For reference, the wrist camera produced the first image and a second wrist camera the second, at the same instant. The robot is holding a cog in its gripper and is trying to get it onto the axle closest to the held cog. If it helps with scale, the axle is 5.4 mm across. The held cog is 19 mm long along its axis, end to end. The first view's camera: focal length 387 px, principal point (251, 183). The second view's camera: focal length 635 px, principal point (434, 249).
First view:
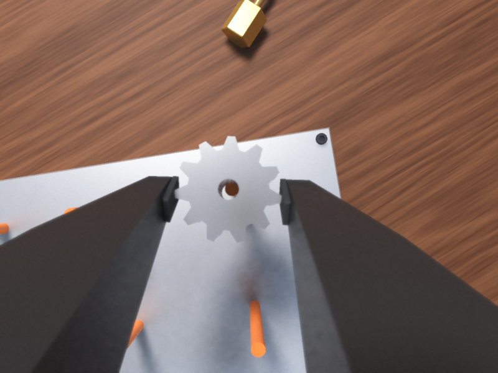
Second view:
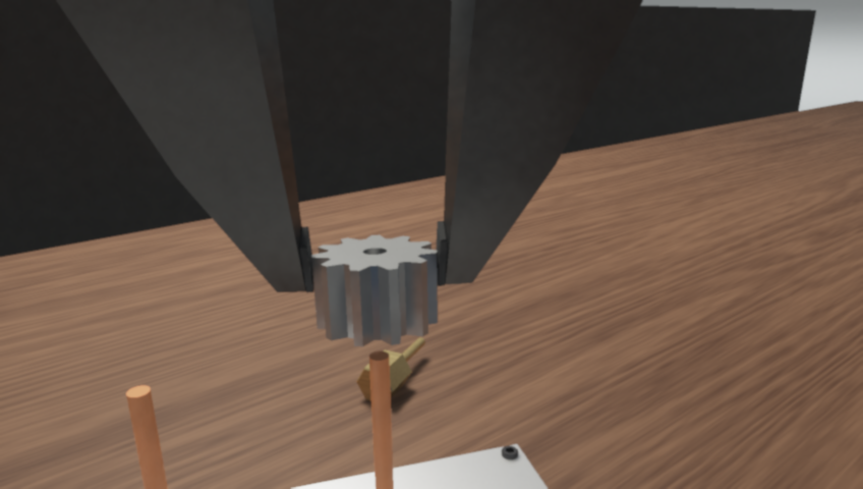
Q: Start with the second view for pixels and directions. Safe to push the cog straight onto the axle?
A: Not yet. Tilt the cog's tail end 2.7° toward the viewer, pivoting on its leading end. Move the cog 1 mm away from the viewer. Then slide it straight on.
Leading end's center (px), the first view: (231, 192)
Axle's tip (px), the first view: (232, 188)
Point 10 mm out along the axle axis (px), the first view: (231, 188)
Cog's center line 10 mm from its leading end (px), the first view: (229, 191)
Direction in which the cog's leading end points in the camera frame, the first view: [-0.01, 0.07, 1.00]
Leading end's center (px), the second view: (377, 321)
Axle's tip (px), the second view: (379, 355)
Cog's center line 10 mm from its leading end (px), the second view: (376, 285)
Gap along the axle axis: 11 mm
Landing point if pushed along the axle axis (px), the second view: (379, 358)
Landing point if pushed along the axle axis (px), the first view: (232, 192)

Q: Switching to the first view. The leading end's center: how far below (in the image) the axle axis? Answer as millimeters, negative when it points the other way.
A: 1
